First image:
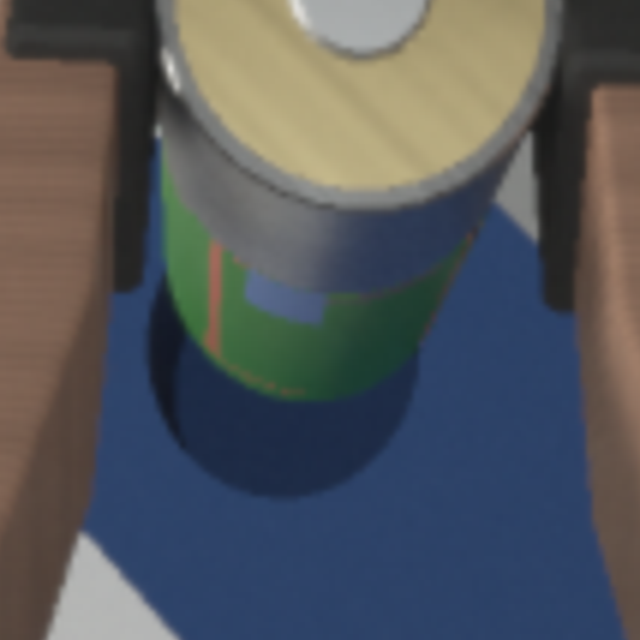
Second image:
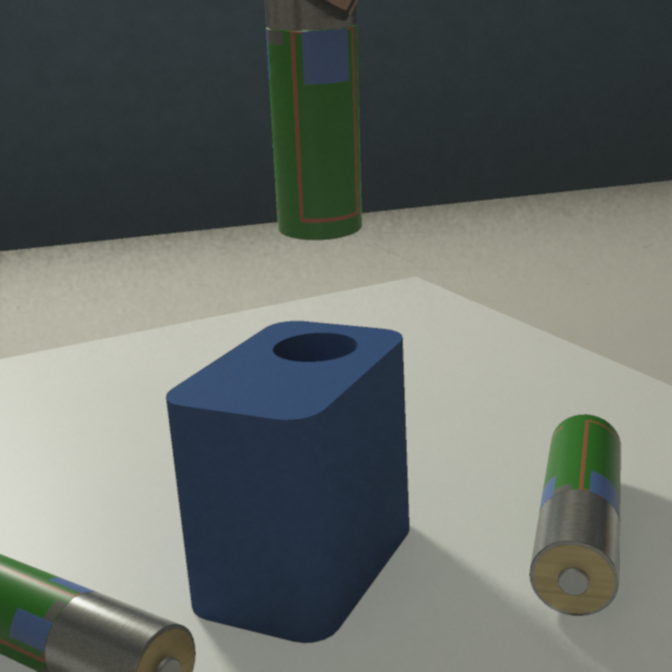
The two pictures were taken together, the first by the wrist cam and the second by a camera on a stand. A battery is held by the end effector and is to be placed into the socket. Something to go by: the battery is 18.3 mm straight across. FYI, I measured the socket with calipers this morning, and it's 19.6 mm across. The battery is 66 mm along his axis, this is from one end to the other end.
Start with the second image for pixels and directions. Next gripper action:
Swing the battery's top 4° away from the viewer, pivoting on its tip. Move the battery 3 mm to the left and 2 mm away from the viewer. Then push it straight in.
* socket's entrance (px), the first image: (283,342)
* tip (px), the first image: (308,241)
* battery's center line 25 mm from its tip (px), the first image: (324,164)
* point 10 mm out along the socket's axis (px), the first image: (276,320)
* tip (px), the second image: (320,228)
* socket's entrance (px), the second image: (315,346)
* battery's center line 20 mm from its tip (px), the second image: (316,137)
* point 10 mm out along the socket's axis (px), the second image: (312,305)
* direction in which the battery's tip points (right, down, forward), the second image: [0.04, 0.92, 0.40]
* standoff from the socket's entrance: 28 mm
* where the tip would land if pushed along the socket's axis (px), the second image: (327,349)
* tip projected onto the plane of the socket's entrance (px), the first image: (323,309)
